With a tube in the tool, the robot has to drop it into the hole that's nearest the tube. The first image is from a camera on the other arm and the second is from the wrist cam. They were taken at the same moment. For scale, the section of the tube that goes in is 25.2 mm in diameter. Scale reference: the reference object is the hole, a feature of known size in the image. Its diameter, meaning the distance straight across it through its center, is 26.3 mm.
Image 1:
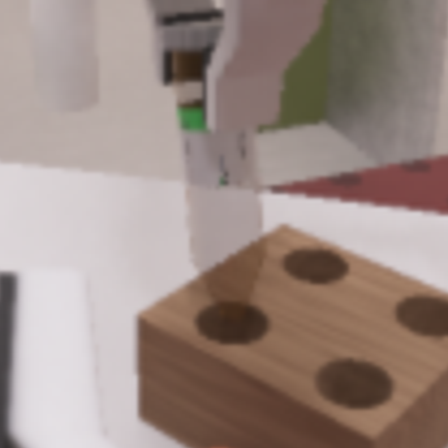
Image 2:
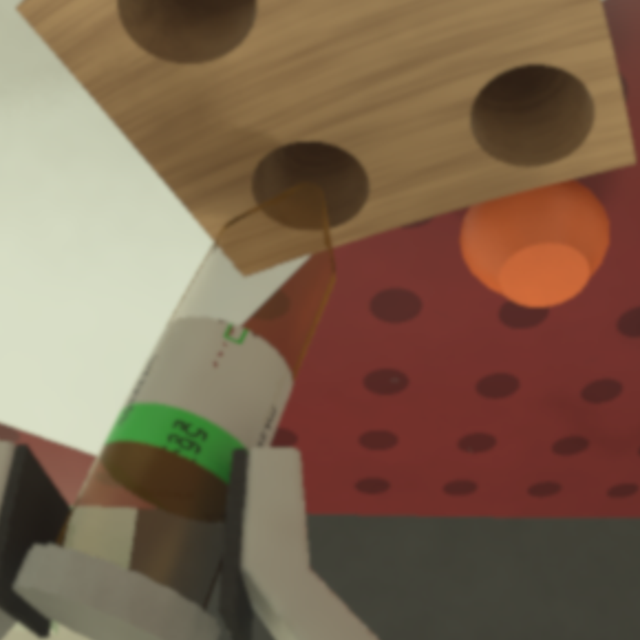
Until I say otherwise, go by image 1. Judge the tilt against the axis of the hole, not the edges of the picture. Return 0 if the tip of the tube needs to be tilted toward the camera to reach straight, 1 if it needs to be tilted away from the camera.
1

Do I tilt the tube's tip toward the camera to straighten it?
No.

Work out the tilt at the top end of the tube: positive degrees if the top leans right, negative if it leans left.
-6°

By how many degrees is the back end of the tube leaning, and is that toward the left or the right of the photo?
6°, toward the left.

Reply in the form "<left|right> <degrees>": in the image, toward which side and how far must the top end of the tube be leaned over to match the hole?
right 6
